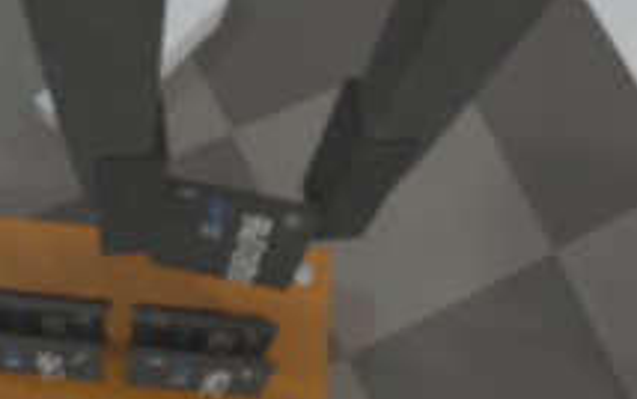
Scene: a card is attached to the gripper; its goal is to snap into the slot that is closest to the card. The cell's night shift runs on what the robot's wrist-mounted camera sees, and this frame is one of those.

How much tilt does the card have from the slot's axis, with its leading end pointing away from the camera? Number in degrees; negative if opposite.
-2
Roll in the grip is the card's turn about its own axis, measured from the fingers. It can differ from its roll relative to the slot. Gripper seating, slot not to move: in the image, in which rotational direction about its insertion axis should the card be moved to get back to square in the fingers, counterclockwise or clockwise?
Counterclockwise
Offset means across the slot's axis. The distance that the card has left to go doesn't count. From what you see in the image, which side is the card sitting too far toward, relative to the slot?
The right
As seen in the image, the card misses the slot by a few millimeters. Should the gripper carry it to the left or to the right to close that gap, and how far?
To the left, 1.3 mm
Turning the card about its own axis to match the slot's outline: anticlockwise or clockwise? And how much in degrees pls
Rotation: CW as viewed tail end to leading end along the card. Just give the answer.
anticlockwise, 6°
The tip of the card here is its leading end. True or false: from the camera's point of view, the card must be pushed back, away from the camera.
False
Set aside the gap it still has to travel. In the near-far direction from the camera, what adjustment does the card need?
Move it nearer the camera.
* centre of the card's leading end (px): [219, 273]
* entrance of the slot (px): [199, 315]
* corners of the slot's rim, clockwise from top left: [133, 301], [266, 314], [265, 328], [131, 315]
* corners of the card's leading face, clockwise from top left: [151, 253], [289, 281], [287, 292], [148, 265]
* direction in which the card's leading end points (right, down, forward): [-0.02, 0.38, 0.92]
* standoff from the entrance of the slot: 15.0 mm
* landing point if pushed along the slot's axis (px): [211, 299]
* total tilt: 2°
